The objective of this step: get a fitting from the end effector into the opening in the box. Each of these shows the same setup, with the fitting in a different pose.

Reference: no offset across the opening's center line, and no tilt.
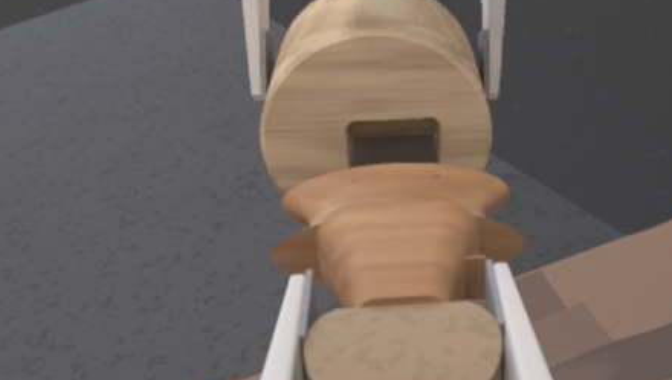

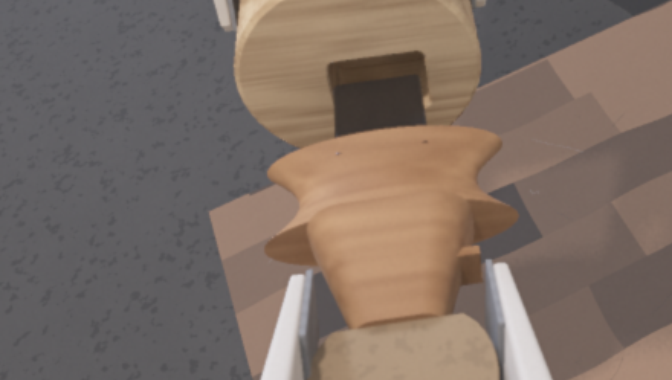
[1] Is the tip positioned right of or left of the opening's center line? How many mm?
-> Left, 0.2 mm

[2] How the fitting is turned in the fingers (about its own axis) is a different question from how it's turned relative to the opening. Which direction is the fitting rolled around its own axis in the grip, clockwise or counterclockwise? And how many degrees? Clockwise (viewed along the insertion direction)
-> Counterclockwise, 5.5°

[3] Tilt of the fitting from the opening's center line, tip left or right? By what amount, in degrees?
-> Left, 0.3°

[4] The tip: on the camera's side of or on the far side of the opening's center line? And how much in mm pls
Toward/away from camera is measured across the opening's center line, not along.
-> Far side, 0.2 mm

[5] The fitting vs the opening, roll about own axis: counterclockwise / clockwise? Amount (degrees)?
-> 0.0°
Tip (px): (380, 101)
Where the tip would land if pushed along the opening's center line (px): (379, 86)
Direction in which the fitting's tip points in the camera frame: [-0.12, -0.71, 0.70]
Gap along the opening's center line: 4.6 mm

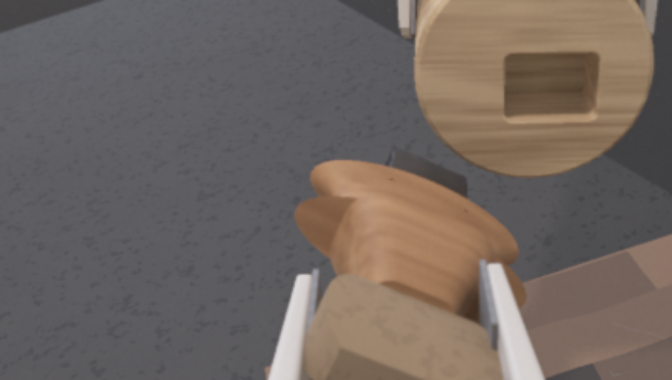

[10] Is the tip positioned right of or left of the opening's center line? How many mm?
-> Left, 30.0 mm

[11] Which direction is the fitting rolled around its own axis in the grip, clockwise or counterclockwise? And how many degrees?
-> Clockwise, 26.1°

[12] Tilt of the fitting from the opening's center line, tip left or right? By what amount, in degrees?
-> Right, 0.2°

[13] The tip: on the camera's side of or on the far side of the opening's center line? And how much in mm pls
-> Far side, 17.1 mm

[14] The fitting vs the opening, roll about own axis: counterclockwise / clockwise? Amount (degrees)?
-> Clockwise, 25.7°
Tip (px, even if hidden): (418, 185)
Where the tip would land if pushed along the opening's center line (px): (419, 179)
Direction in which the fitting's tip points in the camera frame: [-0.01, -0.33, 0.94]
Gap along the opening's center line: 2.6 mm

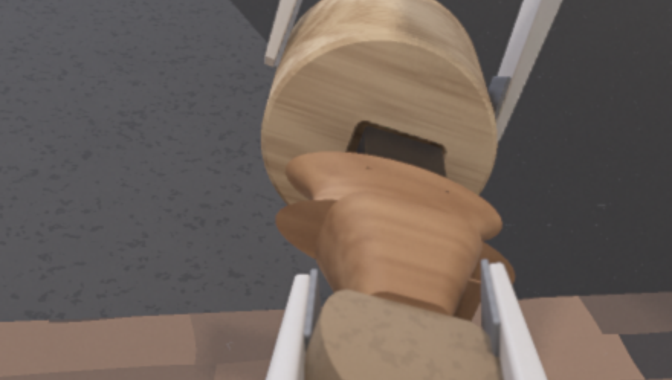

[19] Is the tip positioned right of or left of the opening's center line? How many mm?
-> Right, 0.7 mm

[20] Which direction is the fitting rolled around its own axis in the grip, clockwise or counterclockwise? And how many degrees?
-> Clockwise, 22.0°

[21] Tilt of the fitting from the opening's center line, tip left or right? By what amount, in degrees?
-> 0.0°

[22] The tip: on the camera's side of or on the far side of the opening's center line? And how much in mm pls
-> Camera's side, 0.8 mm

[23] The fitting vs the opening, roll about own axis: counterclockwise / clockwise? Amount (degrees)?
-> 0.0°
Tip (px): (395, 161)
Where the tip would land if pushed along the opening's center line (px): (395, 160)
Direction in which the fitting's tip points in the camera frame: [-0.09, -0.44, 0.89]
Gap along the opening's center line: 0.2 mm

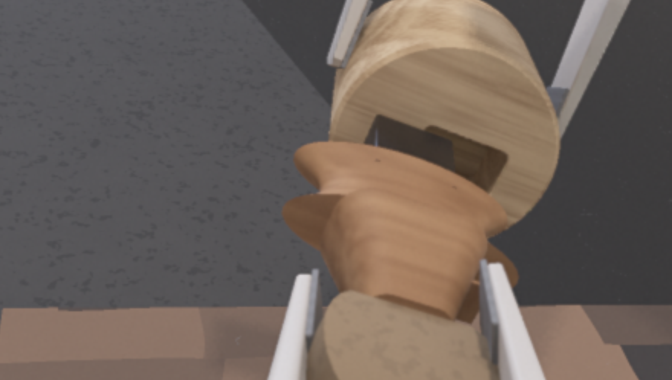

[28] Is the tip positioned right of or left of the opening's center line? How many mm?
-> Left, 10.2 mm

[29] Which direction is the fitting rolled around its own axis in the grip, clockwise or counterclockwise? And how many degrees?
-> Clockwise, 24.4°

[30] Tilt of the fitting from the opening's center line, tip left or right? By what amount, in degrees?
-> Right, 2.0°

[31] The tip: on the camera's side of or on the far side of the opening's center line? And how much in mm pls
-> Camera's side, 6.5 mm

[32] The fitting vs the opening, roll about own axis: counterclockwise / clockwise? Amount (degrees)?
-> Counterclockwise, 0.4°
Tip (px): (403, 150)
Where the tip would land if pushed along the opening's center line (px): (403, 148)
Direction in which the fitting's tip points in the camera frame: [-0.06, -0.49, 0.87]
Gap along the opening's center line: 0.8 mm

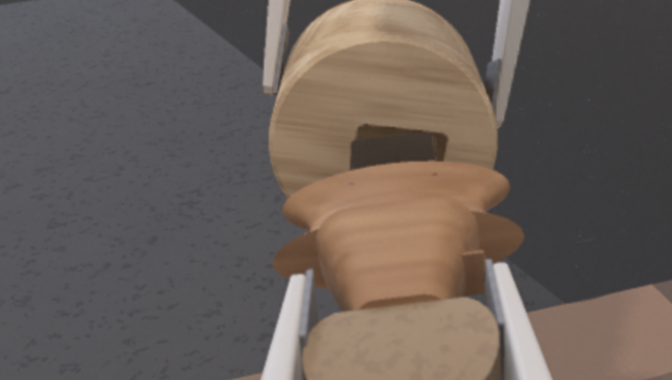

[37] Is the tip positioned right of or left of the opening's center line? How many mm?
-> Left, 0.9 mm

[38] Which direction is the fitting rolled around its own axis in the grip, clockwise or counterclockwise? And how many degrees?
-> Counterclockwise, 4.3°

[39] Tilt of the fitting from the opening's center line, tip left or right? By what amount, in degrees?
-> Right, 1.0°

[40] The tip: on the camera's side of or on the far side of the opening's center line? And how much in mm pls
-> Camera's side, 2.5 mm

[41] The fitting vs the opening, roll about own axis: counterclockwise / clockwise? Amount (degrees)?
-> Counterclockwise, 14.3°
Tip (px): (395, 161)
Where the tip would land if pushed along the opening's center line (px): (394, 151)
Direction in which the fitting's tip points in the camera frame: [-0.09, -0.44, 0.89]
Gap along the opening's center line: 5.0 mm

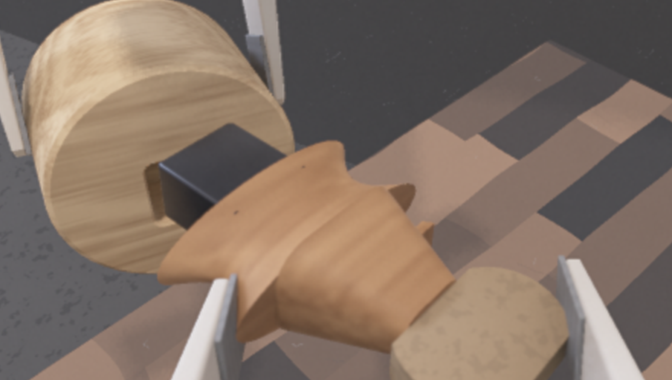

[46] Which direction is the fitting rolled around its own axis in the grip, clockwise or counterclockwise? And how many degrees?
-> Clockwise, 8.9°

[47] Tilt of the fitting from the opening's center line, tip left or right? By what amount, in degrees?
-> Left, 22.9°

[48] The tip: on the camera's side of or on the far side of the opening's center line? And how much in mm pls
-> Camera's side, 13.6 mm

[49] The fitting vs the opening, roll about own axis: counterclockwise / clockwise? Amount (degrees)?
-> 0.0°
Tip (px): (197, 167)
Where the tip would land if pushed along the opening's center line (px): (178, 130)
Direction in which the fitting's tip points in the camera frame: [-0.81, -0.43, 0.40]
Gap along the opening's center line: 13.8 mm

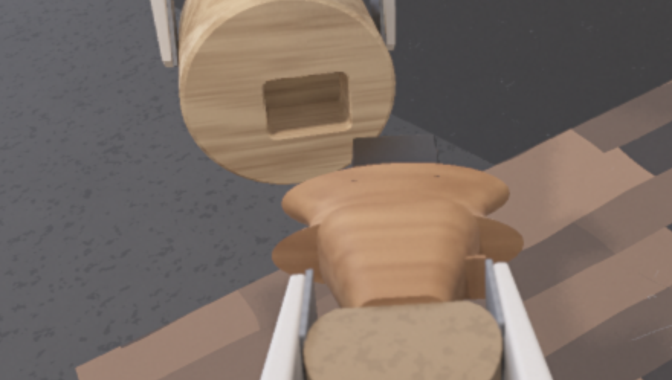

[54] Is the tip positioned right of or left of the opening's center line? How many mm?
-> Right, 13.8 mm

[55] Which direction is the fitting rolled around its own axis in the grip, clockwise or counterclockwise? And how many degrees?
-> 0.0°

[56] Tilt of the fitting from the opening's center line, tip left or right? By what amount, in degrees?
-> Right, 9.8°

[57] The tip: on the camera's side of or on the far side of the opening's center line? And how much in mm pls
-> Far side, 3.8 mm

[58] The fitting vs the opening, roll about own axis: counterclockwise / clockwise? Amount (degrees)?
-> 0.0°
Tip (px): (395, 161)
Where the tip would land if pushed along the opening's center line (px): (369, 100)
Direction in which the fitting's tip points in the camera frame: [-0.09, -0.44, 0.89]
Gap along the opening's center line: 28.4 mm
